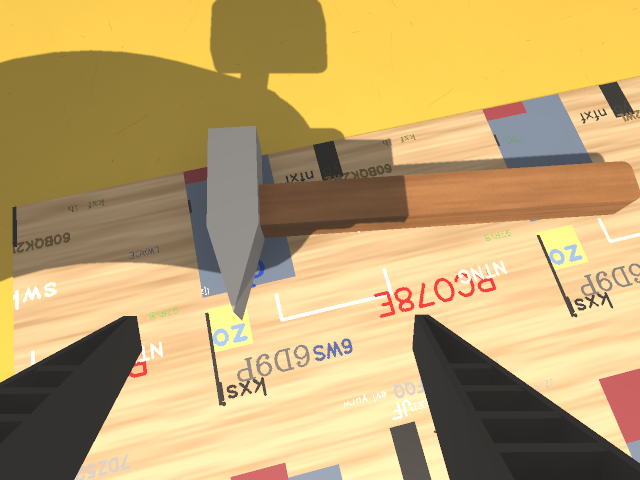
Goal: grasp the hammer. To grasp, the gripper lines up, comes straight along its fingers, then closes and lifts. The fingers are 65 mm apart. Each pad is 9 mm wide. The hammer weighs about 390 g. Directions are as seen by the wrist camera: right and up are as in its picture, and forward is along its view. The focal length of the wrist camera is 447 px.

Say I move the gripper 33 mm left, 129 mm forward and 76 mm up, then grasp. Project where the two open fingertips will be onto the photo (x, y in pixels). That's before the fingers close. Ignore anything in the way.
[176, 136] and [299, 136]

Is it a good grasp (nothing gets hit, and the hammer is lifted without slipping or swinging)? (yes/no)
yes

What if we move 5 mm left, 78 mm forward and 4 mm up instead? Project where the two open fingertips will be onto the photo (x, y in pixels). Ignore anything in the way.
[203, 284] and [360, 283]

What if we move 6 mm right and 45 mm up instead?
[163, 144] and [437, 143]

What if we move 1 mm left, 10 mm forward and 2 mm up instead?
[152, 316] and [403, 314]

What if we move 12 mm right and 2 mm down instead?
[190, 342] and [464, 341]
